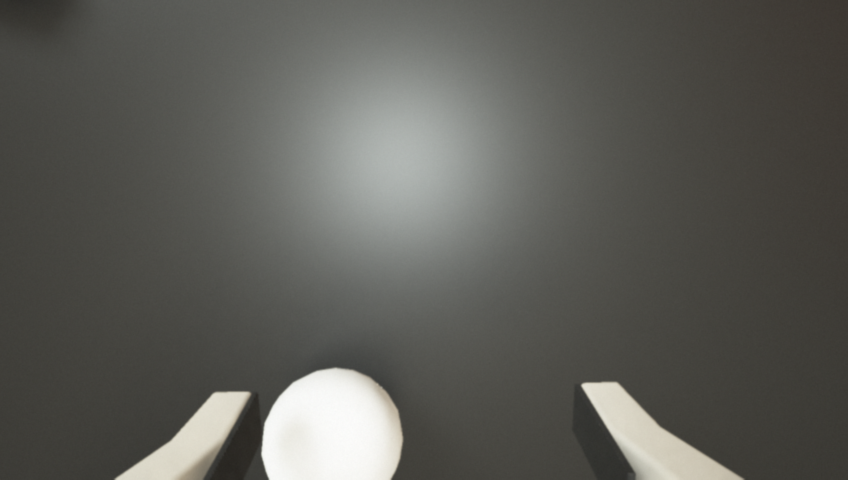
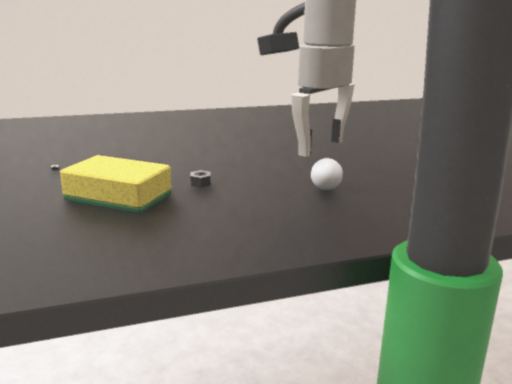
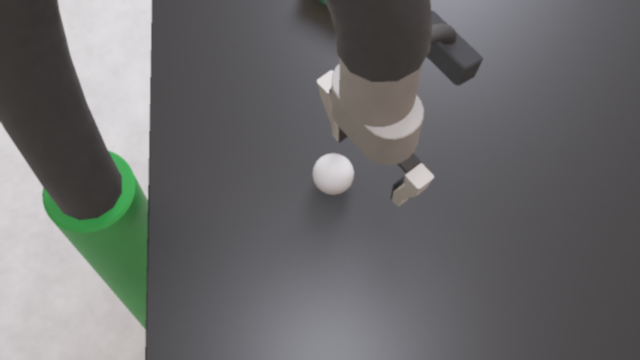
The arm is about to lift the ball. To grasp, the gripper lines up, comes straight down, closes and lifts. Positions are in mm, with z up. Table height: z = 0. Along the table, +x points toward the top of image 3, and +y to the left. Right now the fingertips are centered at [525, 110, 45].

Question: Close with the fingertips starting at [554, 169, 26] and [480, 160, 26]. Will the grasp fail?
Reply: Yes
